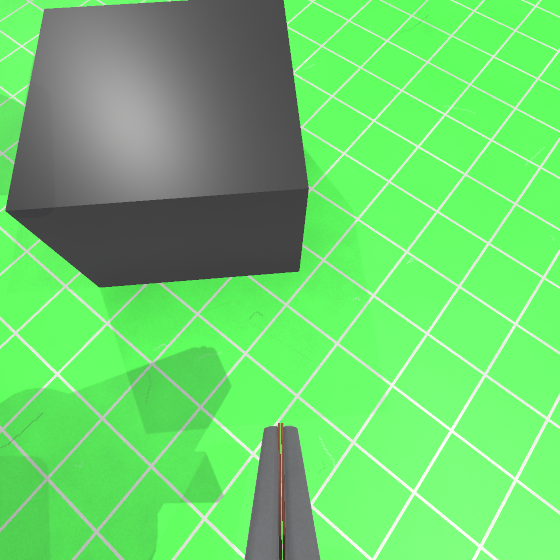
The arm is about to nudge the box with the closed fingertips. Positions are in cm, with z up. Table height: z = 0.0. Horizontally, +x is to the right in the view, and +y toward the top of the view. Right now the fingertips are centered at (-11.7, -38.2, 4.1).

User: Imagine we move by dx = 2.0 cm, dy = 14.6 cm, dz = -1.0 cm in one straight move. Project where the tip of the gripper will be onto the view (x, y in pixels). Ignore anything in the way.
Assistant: (323, 106)

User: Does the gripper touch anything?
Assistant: Yes
